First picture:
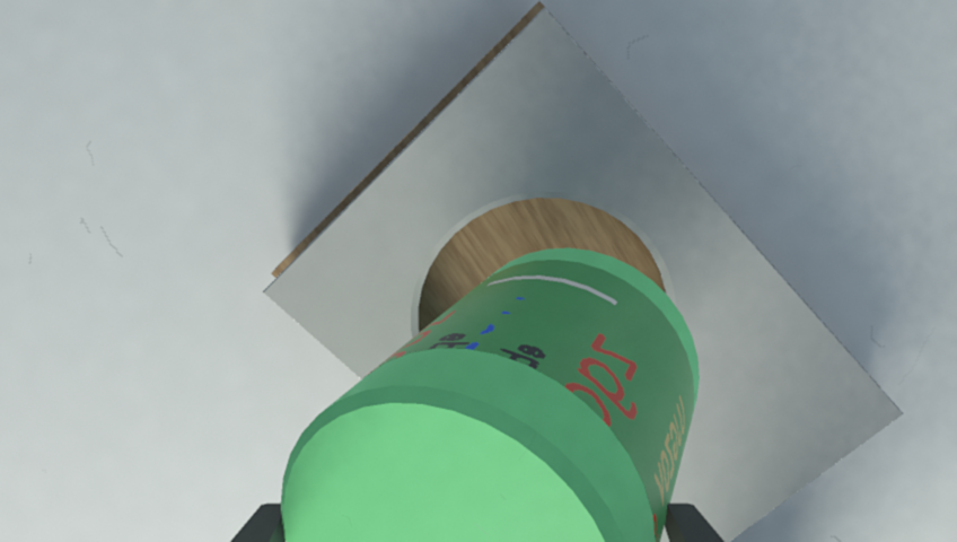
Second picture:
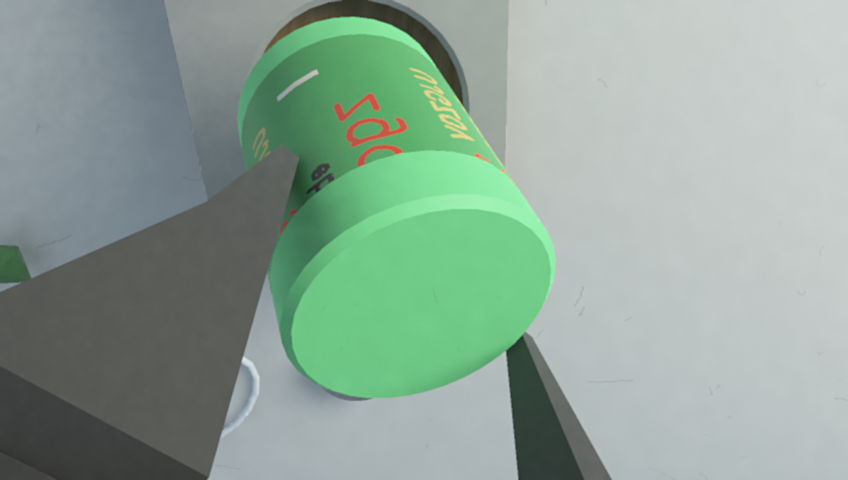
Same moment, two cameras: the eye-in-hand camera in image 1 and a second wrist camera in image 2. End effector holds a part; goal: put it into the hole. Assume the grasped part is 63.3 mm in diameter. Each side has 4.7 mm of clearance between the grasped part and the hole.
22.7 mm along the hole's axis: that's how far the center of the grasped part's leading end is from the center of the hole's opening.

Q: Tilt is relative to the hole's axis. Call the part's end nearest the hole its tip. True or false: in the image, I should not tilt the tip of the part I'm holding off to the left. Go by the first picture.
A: False
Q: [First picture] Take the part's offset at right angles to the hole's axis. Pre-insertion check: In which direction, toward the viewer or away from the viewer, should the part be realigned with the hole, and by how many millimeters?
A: Toward the viewer, 4 mm
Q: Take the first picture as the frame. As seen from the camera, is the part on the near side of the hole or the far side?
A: far
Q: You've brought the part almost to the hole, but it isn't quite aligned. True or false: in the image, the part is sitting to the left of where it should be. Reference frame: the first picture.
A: False
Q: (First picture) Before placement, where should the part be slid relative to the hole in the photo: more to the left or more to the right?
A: It should be slid more to the left.
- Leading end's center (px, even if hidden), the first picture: [574, 363]
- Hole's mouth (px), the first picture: [542, 322]
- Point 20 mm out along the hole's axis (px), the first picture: [549, 350]
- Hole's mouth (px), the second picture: [358, 111]
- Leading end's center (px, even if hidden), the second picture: [342, 114]
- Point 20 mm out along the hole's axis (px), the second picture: [354, 130]
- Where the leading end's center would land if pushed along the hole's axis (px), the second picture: [348, 94]
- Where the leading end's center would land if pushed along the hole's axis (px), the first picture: [564, 330]
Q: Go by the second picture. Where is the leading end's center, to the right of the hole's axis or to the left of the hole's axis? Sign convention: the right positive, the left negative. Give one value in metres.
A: -0.005
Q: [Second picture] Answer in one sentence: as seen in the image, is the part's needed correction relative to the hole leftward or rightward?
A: Its needed correction is rightward.
